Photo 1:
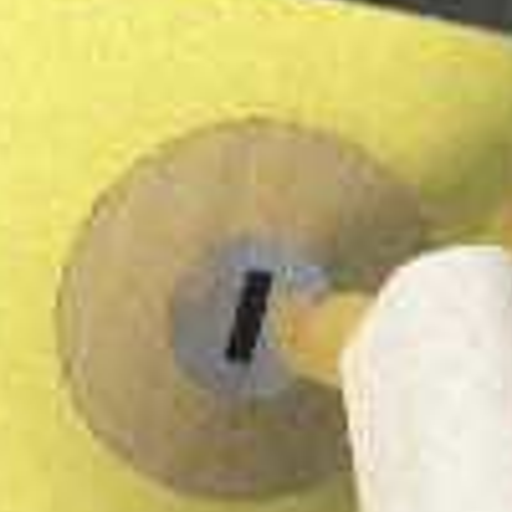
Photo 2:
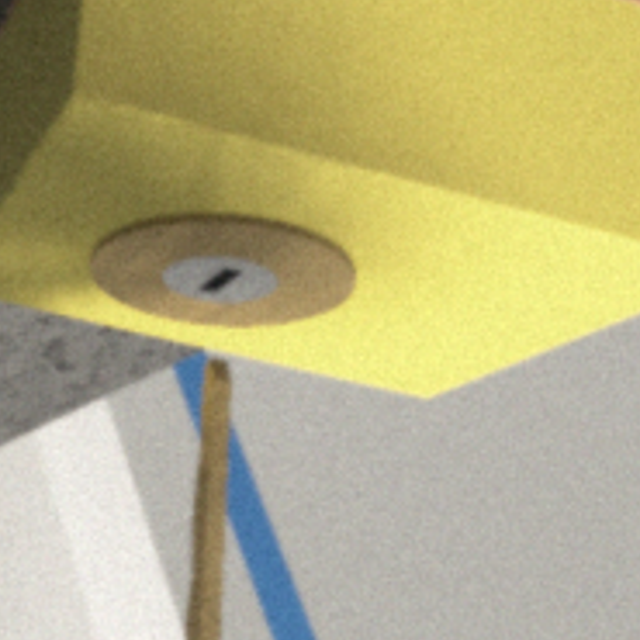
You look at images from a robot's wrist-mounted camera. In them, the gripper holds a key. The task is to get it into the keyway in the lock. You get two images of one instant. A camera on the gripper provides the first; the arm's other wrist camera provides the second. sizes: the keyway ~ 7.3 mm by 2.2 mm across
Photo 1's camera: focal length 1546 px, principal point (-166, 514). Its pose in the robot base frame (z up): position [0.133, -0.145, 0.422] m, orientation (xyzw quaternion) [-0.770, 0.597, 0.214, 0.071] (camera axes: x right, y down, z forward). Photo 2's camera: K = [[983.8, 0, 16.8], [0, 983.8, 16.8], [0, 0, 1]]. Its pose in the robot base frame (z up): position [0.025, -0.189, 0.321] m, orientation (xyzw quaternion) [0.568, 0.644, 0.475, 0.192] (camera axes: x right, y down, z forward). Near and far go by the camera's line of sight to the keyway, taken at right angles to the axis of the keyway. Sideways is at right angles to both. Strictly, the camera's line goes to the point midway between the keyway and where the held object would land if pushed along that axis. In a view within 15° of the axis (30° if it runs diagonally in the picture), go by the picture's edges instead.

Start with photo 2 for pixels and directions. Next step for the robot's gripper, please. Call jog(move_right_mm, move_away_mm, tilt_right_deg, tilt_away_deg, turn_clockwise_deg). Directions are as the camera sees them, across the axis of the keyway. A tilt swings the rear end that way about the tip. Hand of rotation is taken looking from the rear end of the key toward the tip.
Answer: jog(0.4, -1.4, 3, -1, 11)

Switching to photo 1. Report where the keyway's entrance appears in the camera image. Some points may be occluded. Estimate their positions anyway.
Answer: (249, 316)

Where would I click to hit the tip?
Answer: (283, 311)

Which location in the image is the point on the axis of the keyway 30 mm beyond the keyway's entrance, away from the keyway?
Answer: (382, 380)

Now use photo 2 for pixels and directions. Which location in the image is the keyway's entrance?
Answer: (219, 280)

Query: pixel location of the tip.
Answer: (216, 361)

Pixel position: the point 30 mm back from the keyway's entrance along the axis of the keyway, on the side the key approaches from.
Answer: (220, 576)

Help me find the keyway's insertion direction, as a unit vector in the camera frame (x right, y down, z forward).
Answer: [0.12, -0.79, 0.60]

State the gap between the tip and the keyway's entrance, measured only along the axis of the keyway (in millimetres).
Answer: 8.9 mm

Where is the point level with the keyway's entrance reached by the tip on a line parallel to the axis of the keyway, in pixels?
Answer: (216, 285)

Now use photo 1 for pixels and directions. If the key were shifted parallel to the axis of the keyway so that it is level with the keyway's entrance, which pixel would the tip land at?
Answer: (251, 297)
